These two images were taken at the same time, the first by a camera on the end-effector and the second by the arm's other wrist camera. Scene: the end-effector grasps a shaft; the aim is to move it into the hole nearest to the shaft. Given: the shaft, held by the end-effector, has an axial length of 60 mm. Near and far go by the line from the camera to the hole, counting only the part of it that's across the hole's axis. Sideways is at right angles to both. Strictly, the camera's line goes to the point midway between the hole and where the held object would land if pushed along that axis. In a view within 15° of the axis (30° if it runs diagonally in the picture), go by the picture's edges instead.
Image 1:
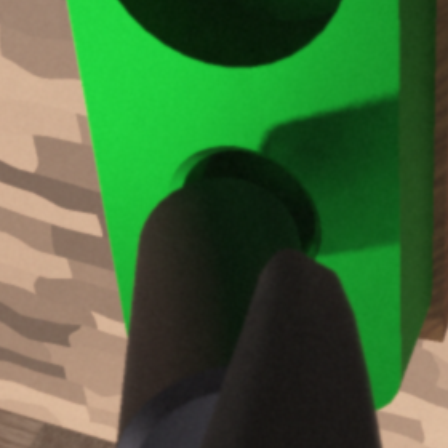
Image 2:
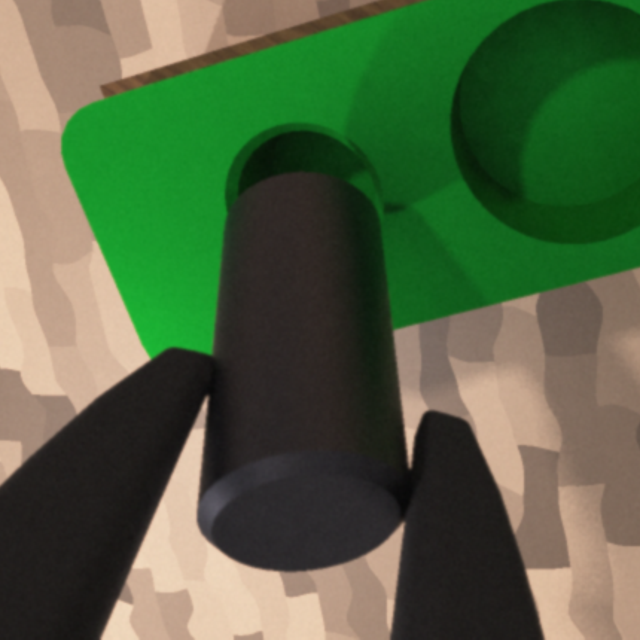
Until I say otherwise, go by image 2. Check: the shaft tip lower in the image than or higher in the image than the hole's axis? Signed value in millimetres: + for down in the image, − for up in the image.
+0.6
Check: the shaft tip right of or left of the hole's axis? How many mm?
right, 3.4 mm
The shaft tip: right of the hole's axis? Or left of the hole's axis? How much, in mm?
right, 3.4 mm
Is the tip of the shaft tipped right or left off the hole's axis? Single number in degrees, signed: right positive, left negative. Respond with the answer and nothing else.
-12.1
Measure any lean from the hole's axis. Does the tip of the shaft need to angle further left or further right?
Further right
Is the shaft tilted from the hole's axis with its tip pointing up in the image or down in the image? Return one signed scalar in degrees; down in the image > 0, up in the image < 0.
-24.1
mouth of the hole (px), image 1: (243, 220)
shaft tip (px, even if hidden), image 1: (219, 245)
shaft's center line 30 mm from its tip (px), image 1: (226, 336)
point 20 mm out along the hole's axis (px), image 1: (198, 277)
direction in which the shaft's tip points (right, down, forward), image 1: [-0.22, -0.36, 0.91]
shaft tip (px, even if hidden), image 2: (303, 225)
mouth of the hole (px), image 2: (304, 201)
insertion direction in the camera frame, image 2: [0.05, -0.27, 0.96]
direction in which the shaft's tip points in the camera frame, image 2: [-0.17, -0.64, 0.75]
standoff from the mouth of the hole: 13.7 mm
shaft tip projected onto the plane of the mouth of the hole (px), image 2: (320, 204)
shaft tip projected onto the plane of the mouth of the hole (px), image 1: (249, 207)
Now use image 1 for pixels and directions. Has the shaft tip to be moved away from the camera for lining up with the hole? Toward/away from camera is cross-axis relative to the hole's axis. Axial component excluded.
yes
